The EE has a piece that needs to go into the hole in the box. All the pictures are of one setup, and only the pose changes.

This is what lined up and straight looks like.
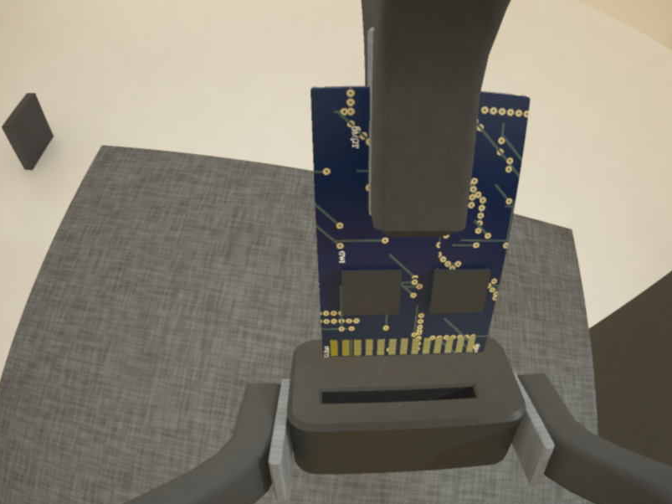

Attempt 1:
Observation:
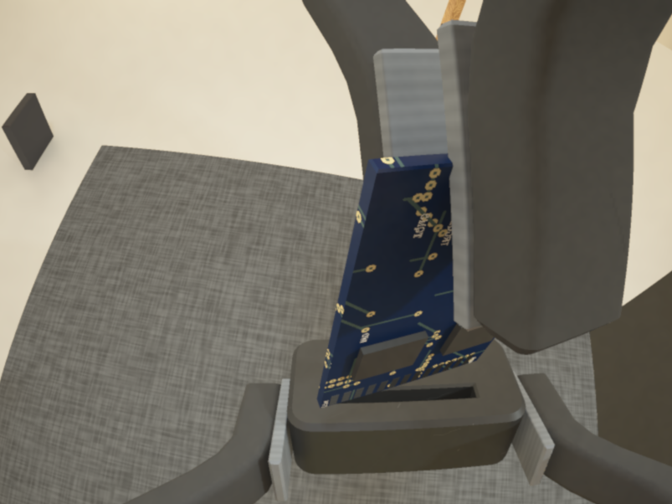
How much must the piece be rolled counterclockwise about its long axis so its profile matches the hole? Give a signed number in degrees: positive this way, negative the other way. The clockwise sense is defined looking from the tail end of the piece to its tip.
-20
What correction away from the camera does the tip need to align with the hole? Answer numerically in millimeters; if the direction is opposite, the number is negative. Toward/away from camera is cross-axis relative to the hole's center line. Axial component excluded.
7.4
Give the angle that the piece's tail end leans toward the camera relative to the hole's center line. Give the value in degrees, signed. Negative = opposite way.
17
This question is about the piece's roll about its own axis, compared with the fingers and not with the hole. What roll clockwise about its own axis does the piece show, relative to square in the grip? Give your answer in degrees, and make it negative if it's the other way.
-3
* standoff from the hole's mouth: 11.5 mm

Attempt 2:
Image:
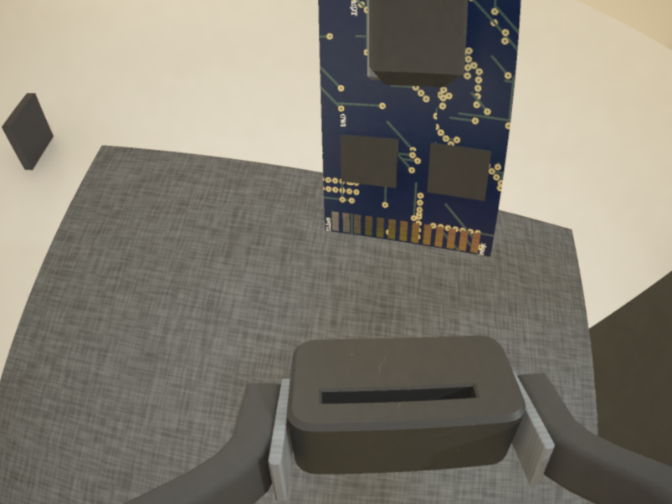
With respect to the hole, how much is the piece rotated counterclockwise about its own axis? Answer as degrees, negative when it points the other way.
-20
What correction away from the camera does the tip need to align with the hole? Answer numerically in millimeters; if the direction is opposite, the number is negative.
-8.4
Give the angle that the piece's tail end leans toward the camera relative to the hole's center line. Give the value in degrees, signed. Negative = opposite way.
0
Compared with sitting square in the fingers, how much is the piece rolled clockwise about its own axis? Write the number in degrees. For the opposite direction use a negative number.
20
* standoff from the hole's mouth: 28.4 mm

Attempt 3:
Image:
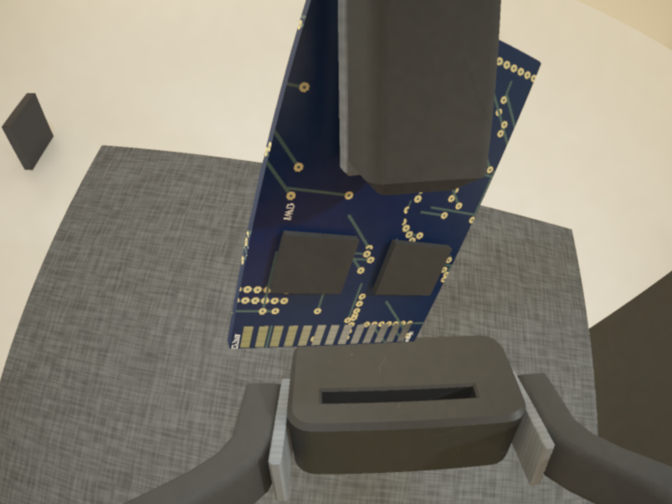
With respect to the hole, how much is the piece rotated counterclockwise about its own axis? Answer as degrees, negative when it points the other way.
21
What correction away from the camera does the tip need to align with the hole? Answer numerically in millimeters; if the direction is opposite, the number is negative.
11.0
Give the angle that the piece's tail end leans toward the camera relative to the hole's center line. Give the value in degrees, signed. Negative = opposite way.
-2
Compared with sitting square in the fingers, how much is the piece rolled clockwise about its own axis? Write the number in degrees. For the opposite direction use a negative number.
-8
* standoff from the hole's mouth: 22.2 mm

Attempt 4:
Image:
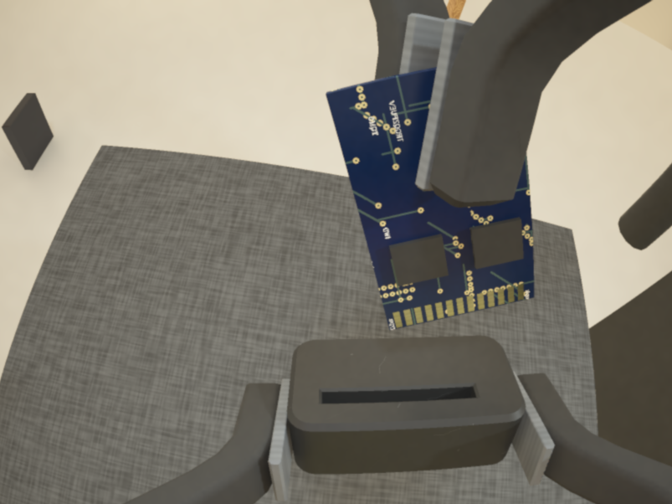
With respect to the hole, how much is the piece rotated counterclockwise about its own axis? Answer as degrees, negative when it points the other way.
0
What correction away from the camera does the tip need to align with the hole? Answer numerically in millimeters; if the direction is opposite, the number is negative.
-10.7
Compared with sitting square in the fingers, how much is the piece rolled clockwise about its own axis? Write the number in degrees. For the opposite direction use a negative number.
23
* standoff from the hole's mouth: 13.6 mm

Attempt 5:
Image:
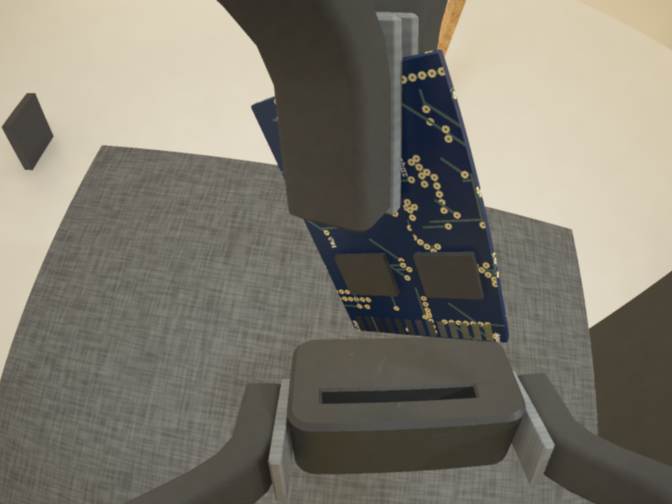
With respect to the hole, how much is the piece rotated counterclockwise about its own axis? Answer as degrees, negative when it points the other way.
-30
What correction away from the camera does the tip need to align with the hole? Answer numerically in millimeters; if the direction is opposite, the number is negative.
-1.1
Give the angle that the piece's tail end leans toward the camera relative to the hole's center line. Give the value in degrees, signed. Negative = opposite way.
5
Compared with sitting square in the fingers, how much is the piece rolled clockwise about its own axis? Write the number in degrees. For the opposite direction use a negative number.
0
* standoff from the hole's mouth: 14.7 mm

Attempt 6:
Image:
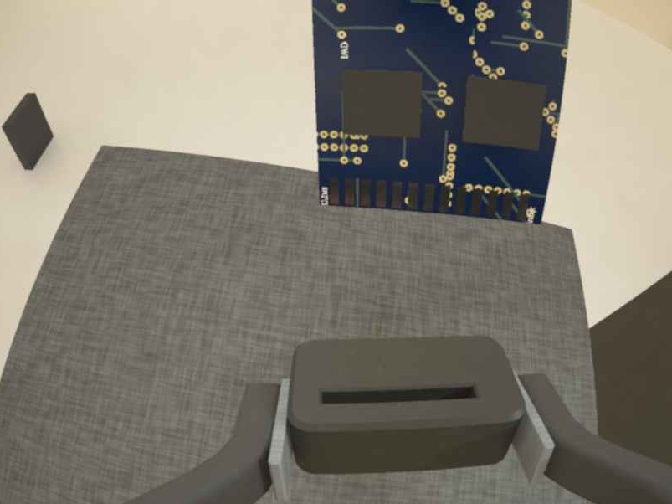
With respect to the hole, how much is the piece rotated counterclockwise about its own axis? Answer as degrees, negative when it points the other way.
-12
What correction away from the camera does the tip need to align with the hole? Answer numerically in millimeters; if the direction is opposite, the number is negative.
5.6
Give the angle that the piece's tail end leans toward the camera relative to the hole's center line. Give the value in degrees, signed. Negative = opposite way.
0
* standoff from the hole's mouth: 40.4 mm

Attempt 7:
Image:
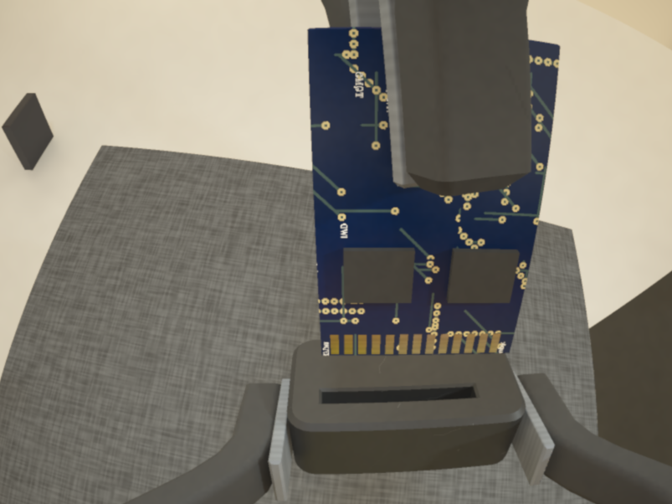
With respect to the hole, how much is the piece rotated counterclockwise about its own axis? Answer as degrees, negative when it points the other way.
-2
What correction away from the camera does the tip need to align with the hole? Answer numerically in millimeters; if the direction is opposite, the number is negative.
8.3
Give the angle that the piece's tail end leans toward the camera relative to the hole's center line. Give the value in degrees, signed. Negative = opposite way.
-3
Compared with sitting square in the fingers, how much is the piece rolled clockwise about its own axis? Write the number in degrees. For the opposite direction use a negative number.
21
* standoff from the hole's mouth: 18.6 mm
